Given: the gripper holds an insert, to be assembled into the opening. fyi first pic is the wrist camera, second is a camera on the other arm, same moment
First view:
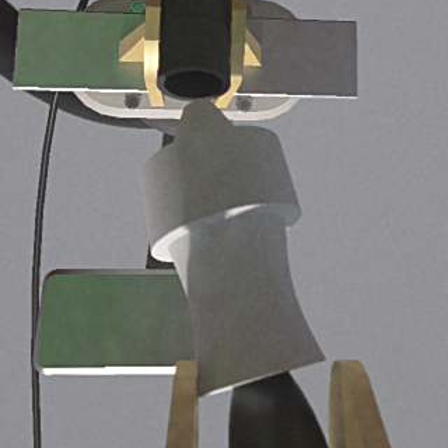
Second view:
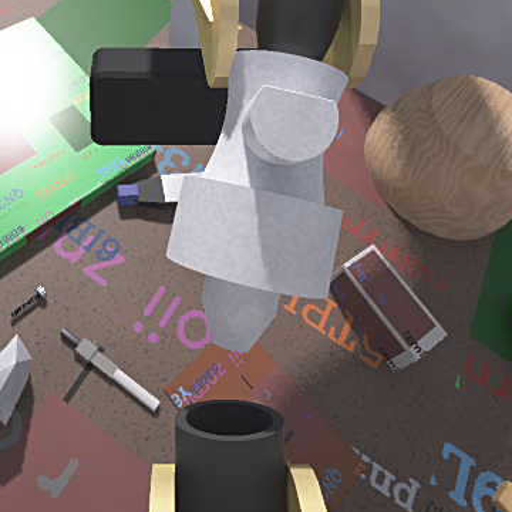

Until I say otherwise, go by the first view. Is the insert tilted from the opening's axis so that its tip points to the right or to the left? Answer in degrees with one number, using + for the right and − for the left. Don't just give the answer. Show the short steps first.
Tip at (198, 106)
30 mm back along its center line: (239, 286)
If it were straight, that would be at (194, 292)
The difference has a component of 45.4 px to the right
At about 6.72 px/mm, that's 45.4 / 6.72 = 6.8 mm
Its back end leans asin(6.8 / 30) = 13° that way, so its tip points to the left
So: -13
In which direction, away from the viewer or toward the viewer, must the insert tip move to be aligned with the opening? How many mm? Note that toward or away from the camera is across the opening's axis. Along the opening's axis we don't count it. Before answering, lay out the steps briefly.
The first view: tip at (198, 106), opening at (193, 85)
The second view: tip at (230, 345), opening at (229, 418)
Let g be the gap along the axis, d the offset away from the first view's camera, and s the offset to the right in the first view
s ≈ 0.9 mm
In the first view it looks 3.8 mm out along the axis: 0.89 g + 0.46 d = 3.8
In the second view it looks 9.3 mm out along the axis: 0.94 g - 0.33 d + 0.03 s = 9.3
Solving: g = 7.6 mm, d = -6.4 mm
So: 6.4 mm away
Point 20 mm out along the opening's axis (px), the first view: (190, 188)
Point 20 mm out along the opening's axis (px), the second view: (227, 262)
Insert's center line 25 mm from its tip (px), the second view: (264, 176)
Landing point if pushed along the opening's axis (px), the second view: (230, 401)
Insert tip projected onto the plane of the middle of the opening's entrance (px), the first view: (199, 69)
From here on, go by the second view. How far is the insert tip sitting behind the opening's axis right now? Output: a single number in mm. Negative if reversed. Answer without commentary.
6.4
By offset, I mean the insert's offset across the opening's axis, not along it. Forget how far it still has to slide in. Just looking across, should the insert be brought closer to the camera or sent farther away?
closer
